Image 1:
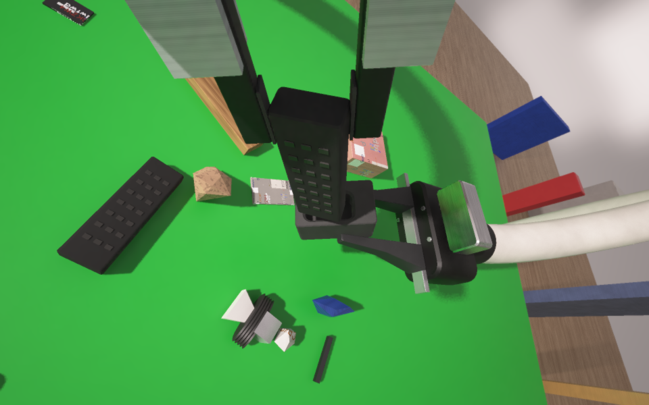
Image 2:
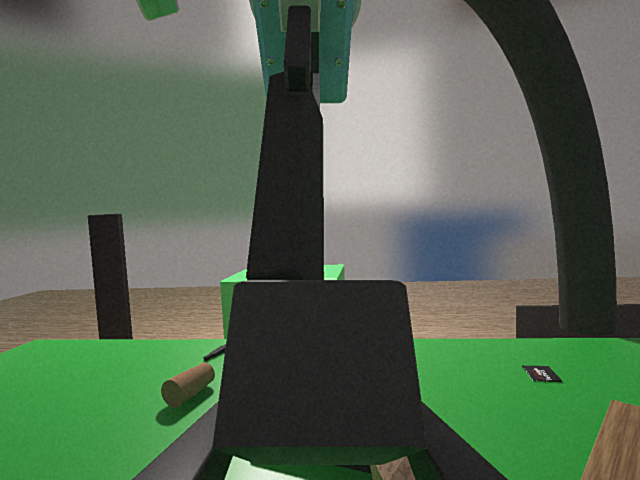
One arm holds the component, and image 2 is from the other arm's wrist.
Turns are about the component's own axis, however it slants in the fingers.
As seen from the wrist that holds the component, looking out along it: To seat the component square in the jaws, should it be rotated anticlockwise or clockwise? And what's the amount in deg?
anticlockwise, 18°

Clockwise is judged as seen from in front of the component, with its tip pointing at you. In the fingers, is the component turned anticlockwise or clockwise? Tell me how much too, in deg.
anticlockwise, 18°

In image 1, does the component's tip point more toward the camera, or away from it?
away

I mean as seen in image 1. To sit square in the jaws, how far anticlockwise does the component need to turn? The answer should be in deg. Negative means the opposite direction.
18

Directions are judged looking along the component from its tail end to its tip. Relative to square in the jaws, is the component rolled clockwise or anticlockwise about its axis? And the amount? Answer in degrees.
clockwise, 18°
